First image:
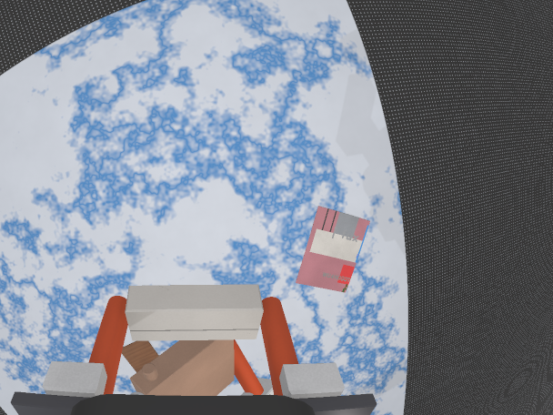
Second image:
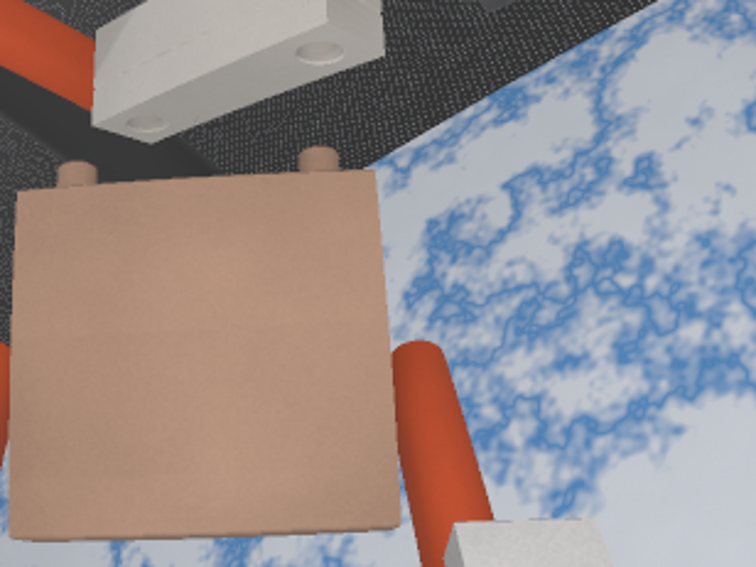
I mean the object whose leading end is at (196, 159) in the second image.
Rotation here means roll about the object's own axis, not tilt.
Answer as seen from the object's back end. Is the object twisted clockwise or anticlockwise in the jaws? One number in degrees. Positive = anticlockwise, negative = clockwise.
4.8
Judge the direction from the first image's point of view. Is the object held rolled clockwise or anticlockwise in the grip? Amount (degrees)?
clockwise, 4.8°
